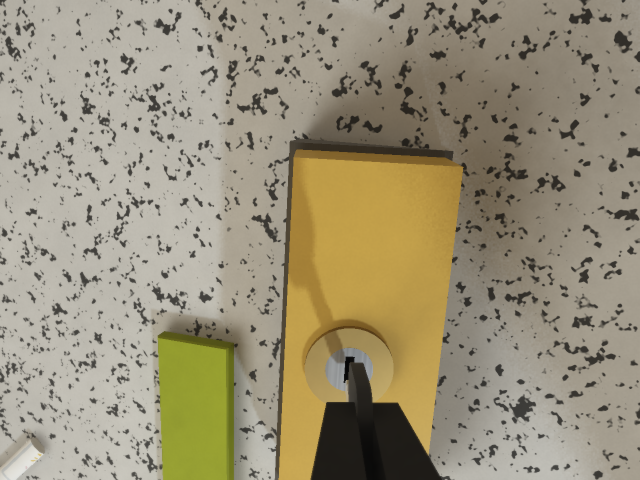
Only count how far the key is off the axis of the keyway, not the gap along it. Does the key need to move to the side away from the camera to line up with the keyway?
No
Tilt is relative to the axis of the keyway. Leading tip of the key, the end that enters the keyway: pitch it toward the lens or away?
Toward the lens
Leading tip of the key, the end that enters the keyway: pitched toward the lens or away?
Away
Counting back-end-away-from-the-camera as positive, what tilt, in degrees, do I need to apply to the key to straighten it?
9 degrees
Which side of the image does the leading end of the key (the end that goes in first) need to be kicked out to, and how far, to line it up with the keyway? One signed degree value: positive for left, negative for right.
-2°
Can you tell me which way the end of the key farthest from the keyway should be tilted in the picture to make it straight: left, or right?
Left
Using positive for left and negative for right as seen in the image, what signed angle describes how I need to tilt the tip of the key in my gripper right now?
-2°
